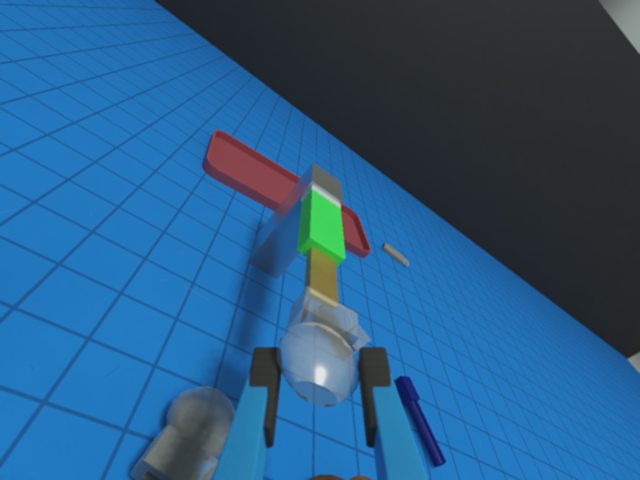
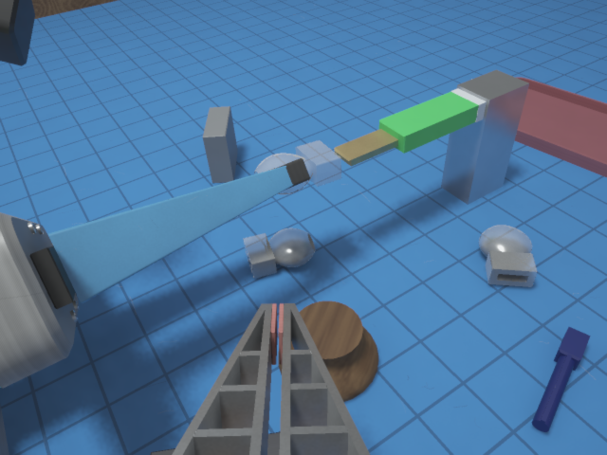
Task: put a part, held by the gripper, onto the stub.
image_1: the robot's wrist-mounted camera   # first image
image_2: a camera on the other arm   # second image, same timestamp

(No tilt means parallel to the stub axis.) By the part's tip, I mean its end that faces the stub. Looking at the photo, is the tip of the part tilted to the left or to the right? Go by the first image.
To the right.
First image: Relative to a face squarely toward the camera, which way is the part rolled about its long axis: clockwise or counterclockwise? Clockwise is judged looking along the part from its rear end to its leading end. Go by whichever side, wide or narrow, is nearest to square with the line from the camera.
clockwise
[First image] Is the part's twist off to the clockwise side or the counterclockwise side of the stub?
counterclockwise
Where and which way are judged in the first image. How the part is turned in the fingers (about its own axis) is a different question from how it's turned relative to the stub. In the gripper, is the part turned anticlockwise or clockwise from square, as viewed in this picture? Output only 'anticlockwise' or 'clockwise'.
clockwise
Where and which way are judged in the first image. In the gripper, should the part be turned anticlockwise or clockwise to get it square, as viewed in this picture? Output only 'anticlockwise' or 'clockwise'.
anticlockwise
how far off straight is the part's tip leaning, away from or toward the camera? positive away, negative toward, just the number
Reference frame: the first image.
+5°
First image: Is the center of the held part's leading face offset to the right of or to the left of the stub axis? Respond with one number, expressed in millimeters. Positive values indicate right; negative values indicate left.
1
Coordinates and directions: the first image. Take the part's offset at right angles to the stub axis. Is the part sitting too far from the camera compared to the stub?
No
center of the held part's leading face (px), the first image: [324, 310]
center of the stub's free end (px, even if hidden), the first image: [321, 301]
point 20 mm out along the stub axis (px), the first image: [321, 335]
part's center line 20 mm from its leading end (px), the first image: [320, 344]
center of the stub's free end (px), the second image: [341, 157]
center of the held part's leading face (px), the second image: [330, 159]
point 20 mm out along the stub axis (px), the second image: [311, 169]
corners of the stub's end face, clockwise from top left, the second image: [334, 150], [348, 161], [348, 164], [334, 153]
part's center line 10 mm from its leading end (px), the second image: [314, 164]
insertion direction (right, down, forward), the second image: [0.84, -0.39, 0.38]
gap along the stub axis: 7 mm
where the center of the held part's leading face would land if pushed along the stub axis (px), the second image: [341, 154]
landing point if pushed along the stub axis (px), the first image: [324, 298]
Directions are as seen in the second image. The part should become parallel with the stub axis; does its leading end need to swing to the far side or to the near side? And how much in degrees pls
4° to the far side
